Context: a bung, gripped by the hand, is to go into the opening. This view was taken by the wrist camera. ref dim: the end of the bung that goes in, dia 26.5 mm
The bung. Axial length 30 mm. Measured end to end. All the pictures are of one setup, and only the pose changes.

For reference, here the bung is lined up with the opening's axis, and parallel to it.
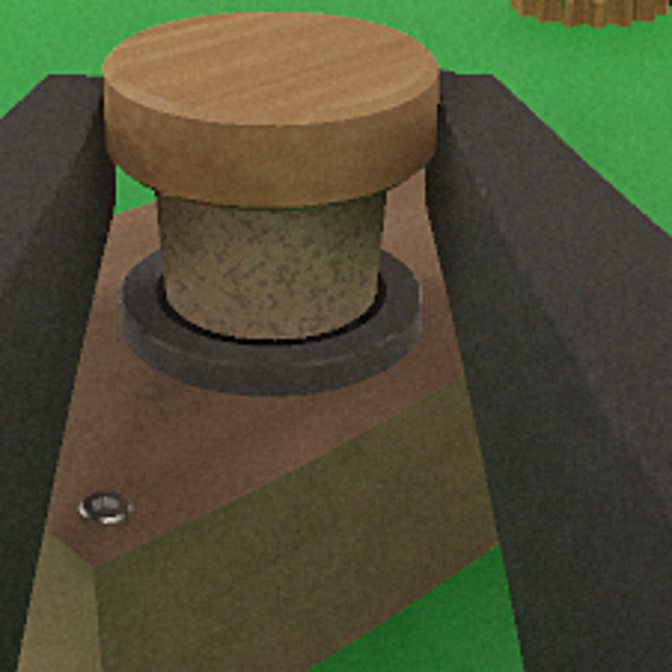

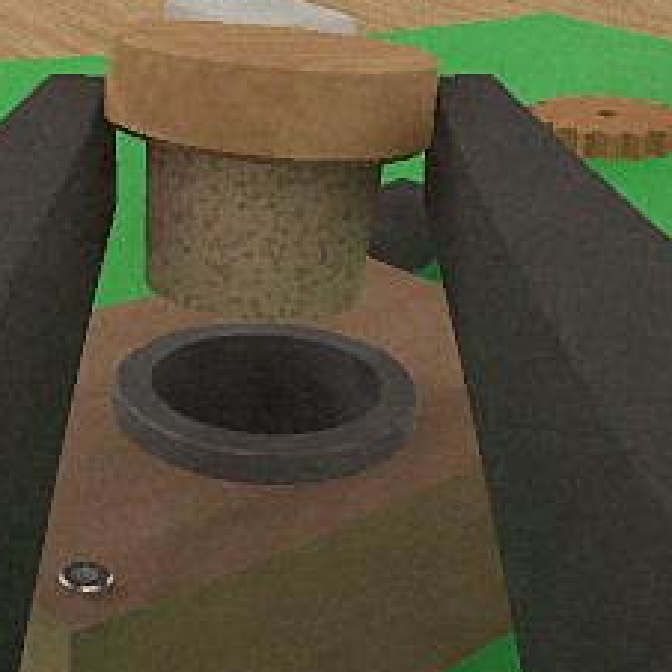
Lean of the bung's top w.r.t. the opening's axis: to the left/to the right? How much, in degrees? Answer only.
right, 2°
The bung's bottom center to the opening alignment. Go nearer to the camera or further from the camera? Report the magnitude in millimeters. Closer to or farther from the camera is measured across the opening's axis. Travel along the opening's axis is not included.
0 mm
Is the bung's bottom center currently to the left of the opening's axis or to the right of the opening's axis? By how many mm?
left, 2 mm
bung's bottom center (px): x=250, y=288
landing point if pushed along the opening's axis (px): x=245, y=379
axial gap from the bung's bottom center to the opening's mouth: 12 mm

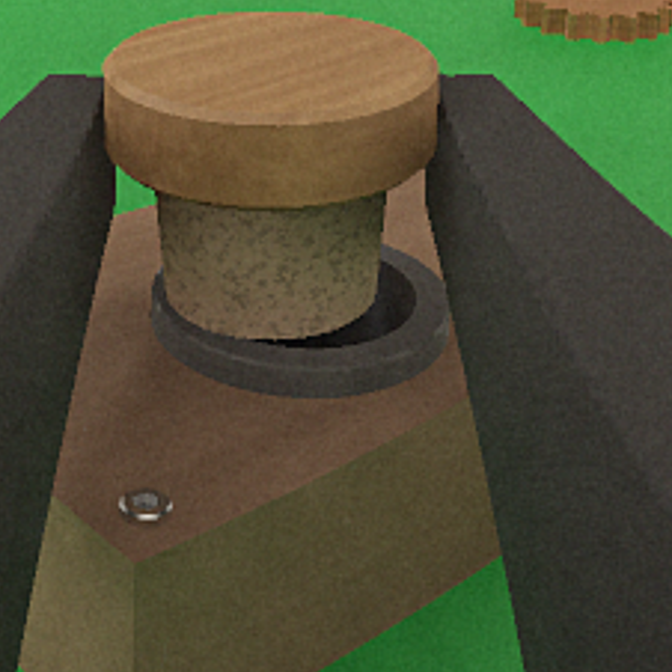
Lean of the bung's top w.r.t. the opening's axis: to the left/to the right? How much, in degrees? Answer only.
left, 3°
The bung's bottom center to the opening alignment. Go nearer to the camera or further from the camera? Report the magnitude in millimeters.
further, 1 mm
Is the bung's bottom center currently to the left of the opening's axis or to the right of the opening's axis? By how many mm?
left, 4 mm
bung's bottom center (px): x=270, y=287
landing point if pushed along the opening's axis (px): x=270, y=294
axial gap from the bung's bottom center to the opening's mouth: 1 mm

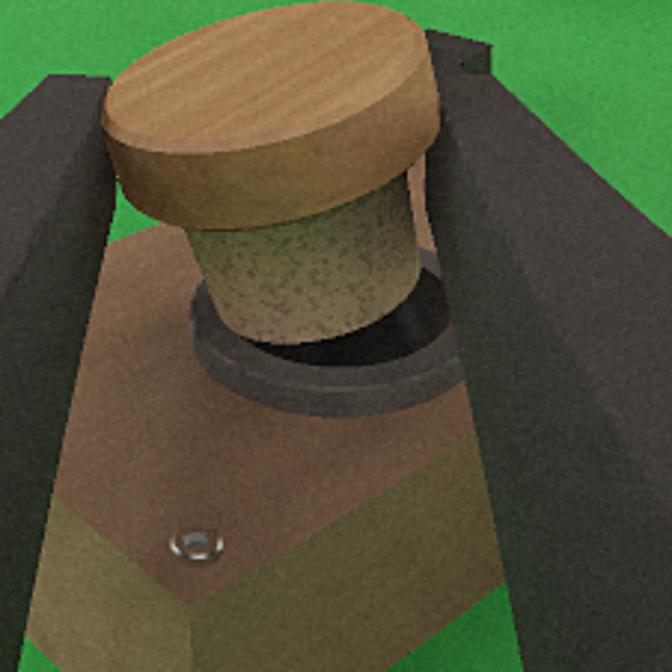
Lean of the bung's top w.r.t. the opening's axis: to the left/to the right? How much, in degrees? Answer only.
left, 13°
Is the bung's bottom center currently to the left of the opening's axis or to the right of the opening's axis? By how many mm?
left, 3 mm
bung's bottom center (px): x=318, y=283
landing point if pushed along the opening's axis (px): x=317, y=303
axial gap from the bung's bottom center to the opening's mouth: 3 mm

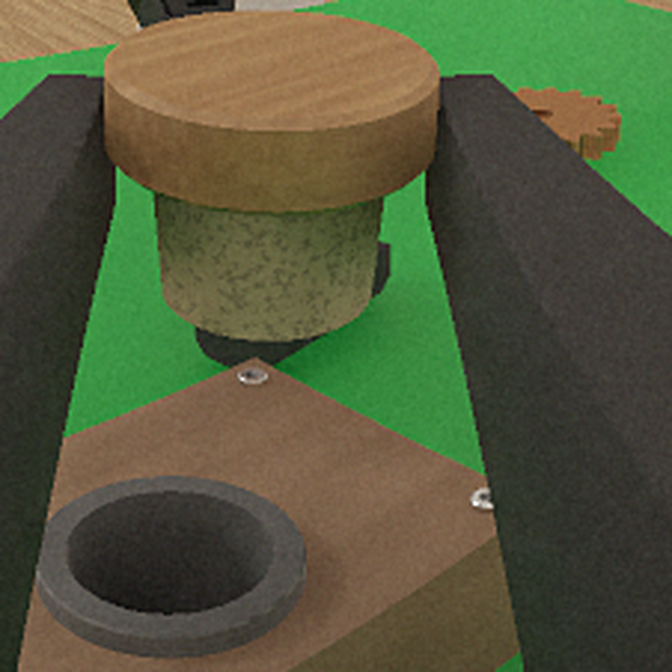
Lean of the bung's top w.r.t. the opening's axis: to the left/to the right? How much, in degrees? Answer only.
right, 1°
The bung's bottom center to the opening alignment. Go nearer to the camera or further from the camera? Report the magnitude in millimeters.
further, 1 mm
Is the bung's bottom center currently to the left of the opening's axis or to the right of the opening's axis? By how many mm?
right, 13 mm
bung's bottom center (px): x=266, y=287
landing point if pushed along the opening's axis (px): x=266, y=554
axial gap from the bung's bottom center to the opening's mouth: 42 mm

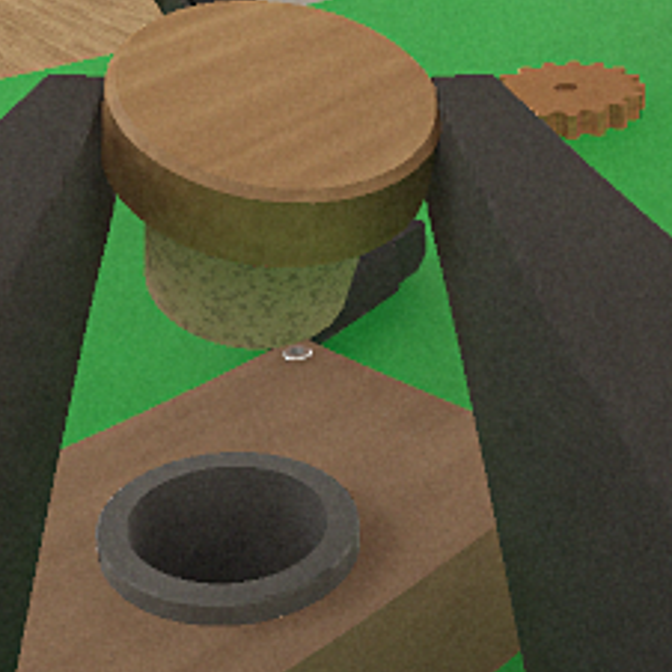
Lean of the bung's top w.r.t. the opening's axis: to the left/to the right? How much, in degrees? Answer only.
right, 9°
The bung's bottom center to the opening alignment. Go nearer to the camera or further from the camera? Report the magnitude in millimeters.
further, 3 mm
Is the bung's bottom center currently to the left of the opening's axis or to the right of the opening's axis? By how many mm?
right, 5 mm
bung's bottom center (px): x=246, y=276
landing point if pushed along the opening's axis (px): x=268, y=533
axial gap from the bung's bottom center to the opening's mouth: 41 mm

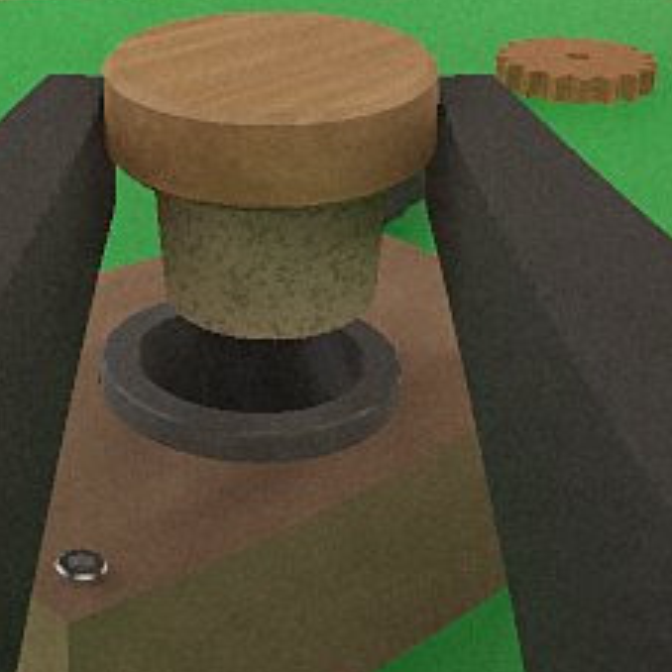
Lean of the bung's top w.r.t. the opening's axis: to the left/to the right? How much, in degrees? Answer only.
left, 3°
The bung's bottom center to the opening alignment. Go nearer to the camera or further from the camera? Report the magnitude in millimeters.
nearer, 2 mm
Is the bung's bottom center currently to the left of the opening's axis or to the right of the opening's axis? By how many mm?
right, 2 mm
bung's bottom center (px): x=270, y=287
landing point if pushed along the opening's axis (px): x=266, y=350
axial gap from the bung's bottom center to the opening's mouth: 9 mm

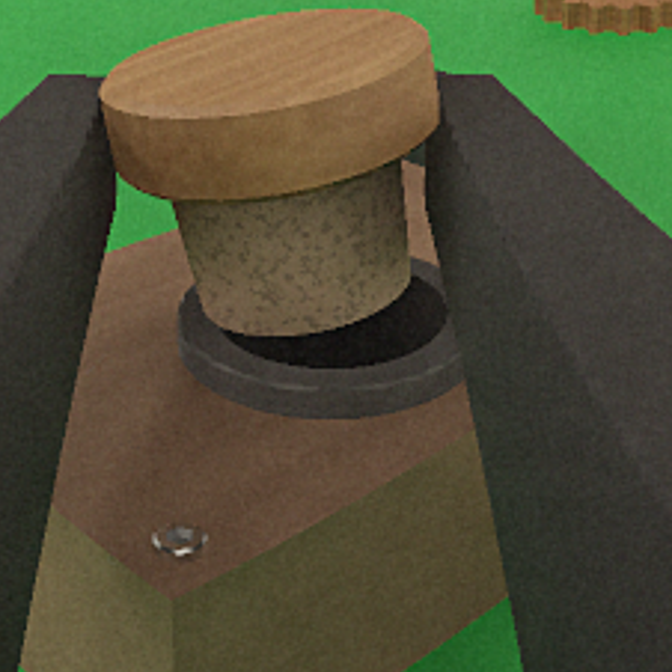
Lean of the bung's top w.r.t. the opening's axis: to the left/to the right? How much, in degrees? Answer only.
left, 10°
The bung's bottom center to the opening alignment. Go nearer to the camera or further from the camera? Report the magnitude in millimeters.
nearer, 1 mm
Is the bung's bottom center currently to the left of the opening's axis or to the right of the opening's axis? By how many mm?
left, 3 mm
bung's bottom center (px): x=306, y=286
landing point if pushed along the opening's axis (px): x=306, y=303
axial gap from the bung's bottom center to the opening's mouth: 2 mm
